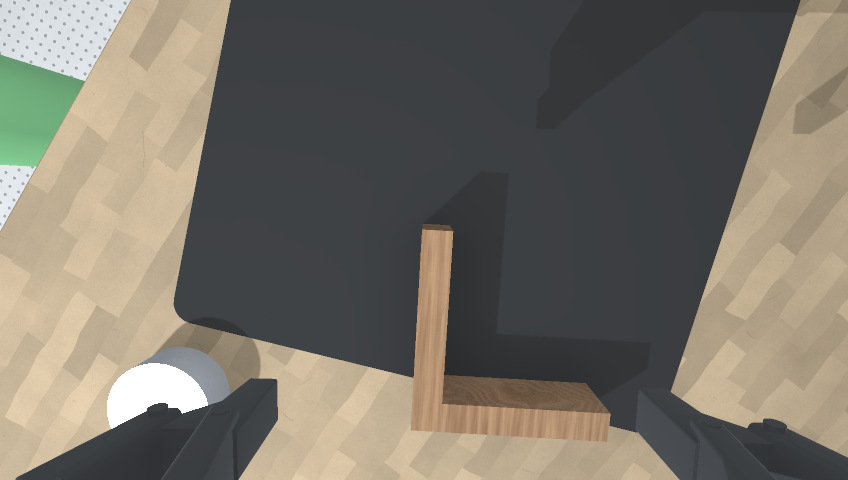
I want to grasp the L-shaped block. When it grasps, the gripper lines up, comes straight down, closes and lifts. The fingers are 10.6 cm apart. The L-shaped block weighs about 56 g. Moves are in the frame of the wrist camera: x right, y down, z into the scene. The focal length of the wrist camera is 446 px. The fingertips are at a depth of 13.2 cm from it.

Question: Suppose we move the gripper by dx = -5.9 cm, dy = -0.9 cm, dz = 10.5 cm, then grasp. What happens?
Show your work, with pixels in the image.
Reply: Open fingertips: [231, 313] and [431, 318]
Their height above the table: 1.4 cm
Way in: a finger hits the L-shaped block at [447, 317].
Answer: A finger hits the L-shaped block on the way in.
